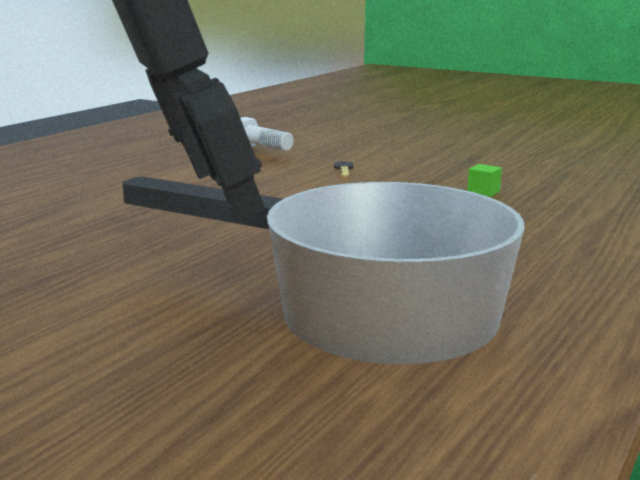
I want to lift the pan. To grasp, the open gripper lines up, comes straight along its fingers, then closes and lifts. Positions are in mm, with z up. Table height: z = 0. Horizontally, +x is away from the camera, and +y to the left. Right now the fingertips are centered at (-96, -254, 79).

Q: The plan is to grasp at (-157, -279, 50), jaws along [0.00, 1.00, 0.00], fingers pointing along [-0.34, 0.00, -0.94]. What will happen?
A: A finger hits the pan on the way in.
